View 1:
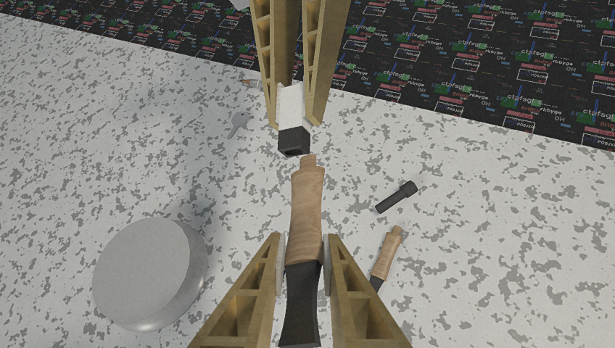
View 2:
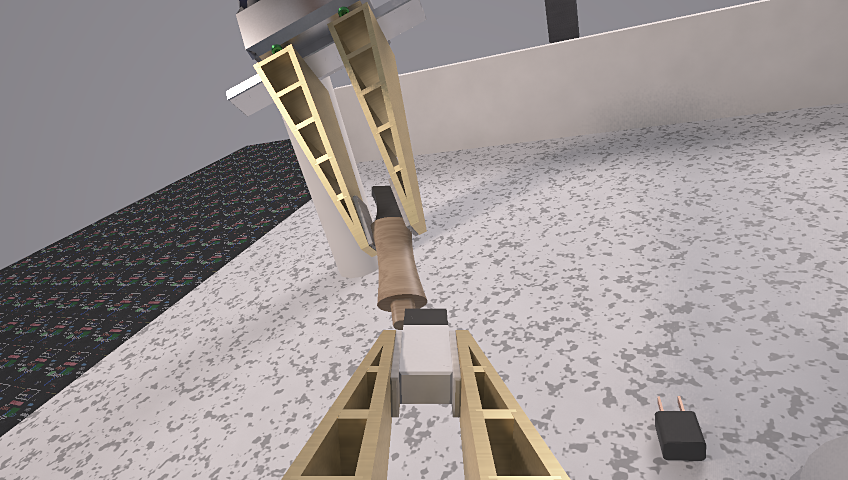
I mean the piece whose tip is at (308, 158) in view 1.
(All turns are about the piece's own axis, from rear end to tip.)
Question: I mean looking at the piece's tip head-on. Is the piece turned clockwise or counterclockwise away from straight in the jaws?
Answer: clockwise
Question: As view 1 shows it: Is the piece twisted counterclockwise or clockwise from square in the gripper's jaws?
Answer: counterclockwise
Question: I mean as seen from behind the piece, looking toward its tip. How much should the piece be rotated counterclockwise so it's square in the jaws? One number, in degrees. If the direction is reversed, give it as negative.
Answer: -27
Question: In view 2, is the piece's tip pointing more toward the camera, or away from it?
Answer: toward
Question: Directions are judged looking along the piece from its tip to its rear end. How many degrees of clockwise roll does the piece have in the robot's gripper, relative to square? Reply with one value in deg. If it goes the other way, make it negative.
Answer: 27
